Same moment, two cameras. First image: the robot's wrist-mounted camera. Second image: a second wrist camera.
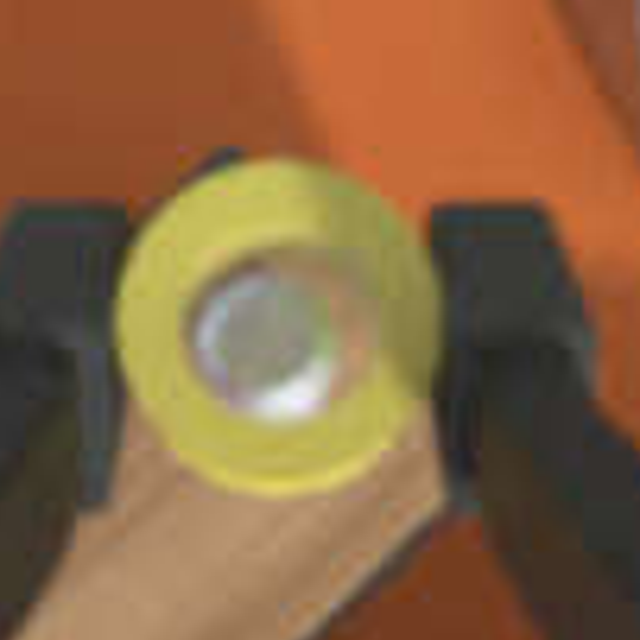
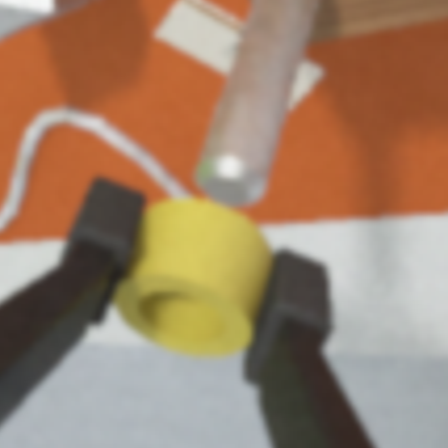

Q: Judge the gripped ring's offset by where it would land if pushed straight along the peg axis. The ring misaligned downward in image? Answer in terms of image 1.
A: Yes
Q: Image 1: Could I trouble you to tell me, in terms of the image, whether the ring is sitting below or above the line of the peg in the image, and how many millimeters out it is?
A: Below, 2 mm
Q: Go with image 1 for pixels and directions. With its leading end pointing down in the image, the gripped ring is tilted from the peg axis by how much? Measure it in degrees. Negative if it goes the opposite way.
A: 2.1
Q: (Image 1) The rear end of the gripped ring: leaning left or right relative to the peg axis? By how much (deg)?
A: 0.8° right
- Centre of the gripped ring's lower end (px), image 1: (277, 348)
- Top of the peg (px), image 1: (267, 343)
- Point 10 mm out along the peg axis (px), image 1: (266, 330)
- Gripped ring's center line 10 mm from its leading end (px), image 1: (279, 329)
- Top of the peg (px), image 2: (226, 191)
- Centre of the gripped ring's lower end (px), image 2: (206, 242)
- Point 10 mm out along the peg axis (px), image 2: (212, 238)
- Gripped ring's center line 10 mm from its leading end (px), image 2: (189, 294)
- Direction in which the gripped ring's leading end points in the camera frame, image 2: [0.23, -0.80, 0.56]
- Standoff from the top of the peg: 12 mm
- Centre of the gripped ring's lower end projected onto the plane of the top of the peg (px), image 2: (224, 183)
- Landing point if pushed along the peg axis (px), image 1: (277, 363)
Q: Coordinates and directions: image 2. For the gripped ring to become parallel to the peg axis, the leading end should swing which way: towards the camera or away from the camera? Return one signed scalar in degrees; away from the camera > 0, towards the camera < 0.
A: 2.0
